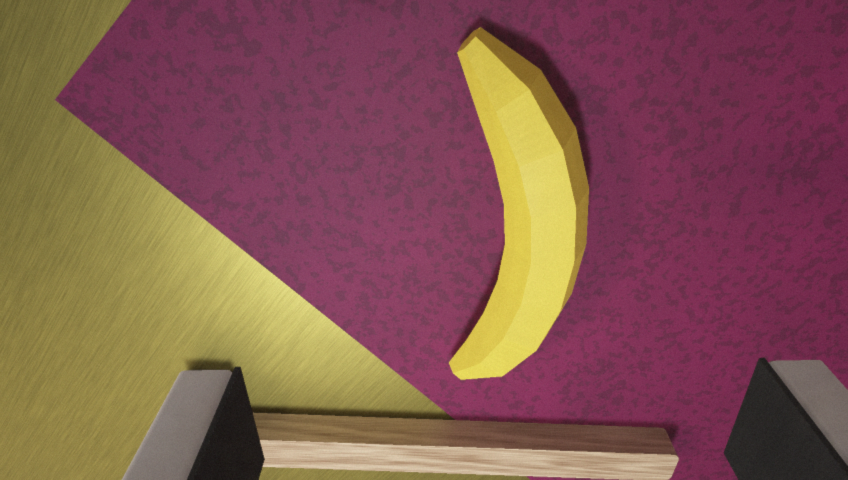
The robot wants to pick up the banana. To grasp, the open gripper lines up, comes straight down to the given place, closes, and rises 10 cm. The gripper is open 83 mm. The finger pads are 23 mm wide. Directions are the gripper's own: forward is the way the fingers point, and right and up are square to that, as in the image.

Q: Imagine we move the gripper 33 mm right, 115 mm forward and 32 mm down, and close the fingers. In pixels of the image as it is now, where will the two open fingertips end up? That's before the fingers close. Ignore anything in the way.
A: (436, 236) and (655, 231)

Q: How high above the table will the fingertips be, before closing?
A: 11 mm

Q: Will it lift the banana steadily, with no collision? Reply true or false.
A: true
